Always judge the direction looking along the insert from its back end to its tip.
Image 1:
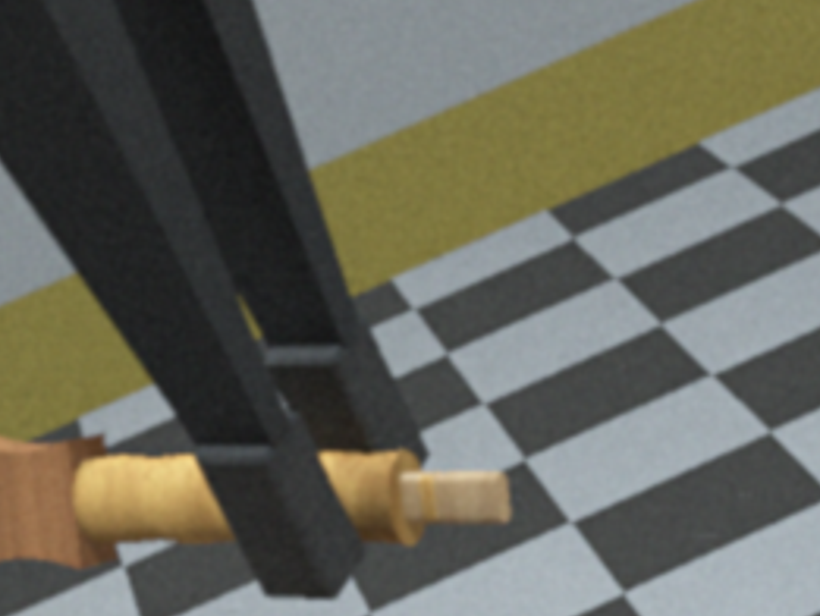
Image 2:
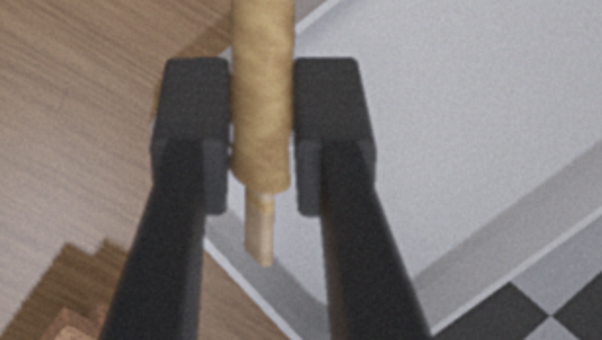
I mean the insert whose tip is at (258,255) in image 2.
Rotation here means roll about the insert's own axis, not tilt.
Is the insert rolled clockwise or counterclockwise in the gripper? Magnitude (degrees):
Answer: Counterclockwise, 32 degrees
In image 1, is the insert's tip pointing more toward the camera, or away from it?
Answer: Toward
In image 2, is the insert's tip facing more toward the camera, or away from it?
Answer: Away
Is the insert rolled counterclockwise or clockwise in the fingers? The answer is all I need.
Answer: Counterclockwise
